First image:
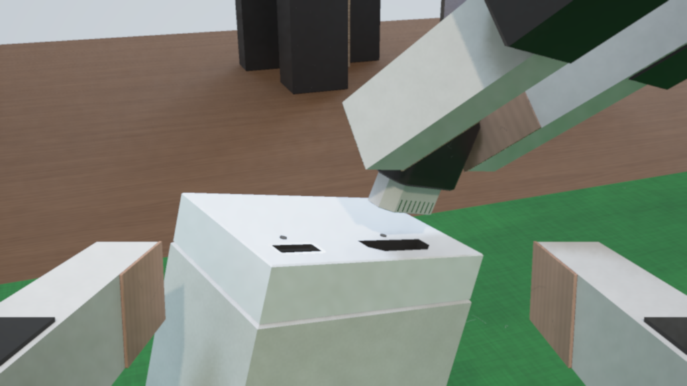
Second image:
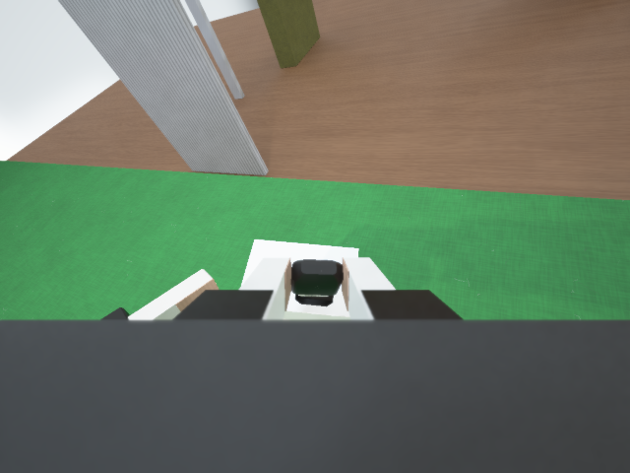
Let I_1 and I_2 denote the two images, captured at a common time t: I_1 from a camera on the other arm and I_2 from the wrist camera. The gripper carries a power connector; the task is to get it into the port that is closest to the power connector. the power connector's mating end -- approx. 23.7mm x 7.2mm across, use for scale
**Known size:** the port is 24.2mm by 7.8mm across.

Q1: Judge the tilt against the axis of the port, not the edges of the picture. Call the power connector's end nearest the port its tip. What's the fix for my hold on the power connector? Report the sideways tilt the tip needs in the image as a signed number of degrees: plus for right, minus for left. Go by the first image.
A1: 7°
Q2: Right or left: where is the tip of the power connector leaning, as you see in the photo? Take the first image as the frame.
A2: left
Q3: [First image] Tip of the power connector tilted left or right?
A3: Left
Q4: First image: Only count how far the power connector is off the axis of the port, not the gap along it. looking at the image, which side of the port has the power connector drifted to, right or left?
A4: left
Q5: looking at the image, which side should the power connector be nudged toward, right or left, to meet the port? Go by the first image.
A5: right
